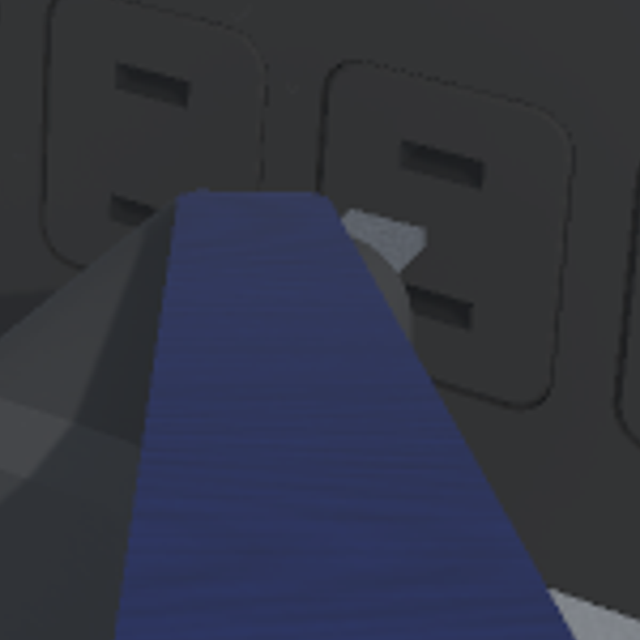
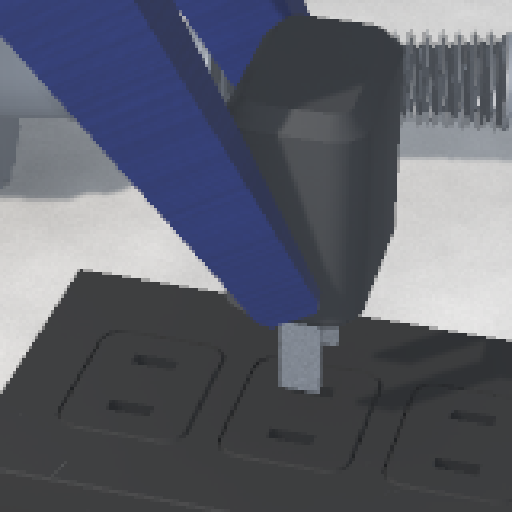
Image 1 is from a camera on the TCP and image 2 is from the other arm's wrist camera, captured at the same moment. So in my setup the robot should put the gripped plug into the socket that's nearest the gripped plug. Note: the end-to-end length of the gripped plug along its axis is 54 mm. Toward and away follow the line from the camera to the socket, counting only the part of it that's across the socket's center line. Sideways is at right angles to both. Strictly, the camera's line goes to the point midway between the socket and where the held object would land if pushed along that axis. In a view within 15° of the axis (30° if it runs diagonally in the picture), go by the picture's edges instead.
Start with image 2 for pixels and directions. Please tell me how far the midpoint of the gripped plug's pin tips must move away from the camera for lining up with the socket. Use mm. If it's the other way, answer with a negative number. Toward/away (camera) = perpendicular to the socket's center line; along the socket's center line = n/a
-1.9
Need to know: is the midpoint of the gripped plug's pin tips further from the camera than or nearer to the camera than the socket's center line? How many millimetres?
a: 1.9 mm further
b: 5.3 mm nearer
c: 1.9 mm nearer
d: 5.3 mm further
a
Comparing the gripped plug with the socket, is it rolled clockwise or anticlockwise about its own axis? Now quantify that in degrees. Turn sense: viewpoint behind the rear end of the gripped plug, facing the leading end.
1° anticlockwise
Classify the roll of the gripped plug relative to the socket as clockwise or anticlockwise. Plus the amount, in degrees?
1° anticlockwise
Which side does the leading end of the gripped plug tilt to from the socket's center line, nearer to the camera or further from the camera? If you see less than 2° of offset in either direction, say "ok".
ok
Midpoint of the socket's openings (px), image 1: [435, 235]
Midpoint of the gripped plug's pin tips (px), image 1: [385, 298]
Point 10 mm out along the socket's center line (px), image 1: [386, 286]
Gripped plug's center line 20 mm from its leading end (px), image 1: [272, 415]
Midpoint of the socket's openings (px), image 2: [301, 412]
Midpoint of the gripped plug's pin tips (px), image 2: [309, 365]
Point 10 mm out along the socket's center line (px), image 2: [301, 362]
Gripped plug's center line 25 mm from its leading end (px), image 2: [312, 232]
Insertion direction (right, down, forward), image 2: [-0.02, 0.75, 0.66]
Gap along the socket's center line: 8.1 mm
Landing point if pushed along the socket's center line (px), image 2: [309, 405]
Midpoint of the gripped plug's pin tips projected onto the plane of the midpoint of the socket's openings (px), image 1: [425, 256]
